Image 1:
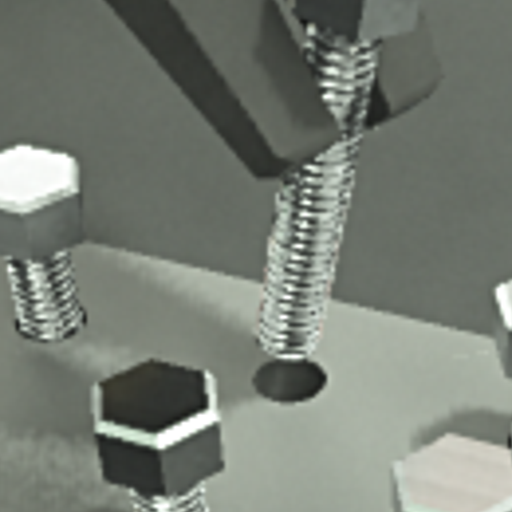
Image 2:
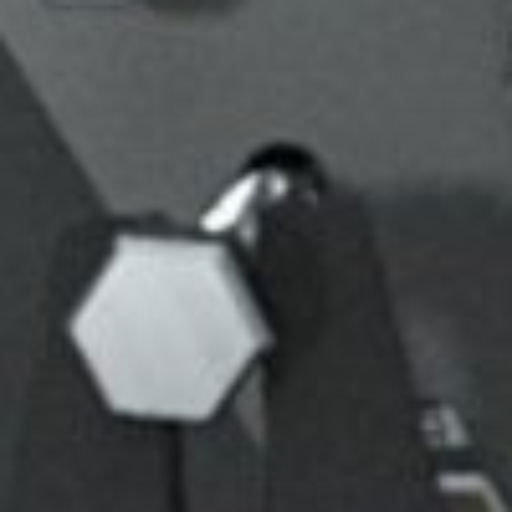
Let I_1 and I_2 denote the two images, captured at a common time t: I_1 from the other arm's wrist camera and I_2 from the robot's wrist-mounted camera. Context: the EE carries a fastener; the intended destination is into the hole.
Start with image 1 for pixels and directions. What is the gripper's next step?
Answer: Tilt the fastener's rear end 11.3° left and 3.8° away from the camera, pivoting on its leading end. Move the fastener 0.5 mm toward the camera. Then guide it straight in.
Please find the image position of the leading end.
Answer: (286, 340)
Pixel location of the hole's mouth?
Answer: (289, 379)
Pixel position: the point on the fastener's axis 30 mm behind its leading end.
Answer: (342, 44)
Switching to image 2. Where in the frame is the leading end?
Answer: (278, 207)
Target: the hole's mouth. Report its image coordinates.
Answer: (283, 184)
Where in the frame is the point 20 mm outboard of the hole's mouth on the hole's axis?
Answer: (276, 281)
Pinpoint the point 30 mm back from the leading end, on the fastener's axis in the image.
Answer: (199, 296)
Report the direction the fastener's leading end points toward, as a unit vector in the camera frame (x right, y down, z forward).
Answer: [0.10, -0.26, 0.96]
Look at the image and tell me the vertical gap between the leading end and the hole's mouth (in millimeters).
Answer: 4.1 mm
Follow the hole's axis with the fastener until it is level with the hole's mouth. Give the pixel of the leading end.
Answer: (280, 190)
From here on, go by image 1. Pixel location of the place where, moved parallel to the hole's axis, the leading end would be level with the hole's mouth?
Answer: (288, 376)
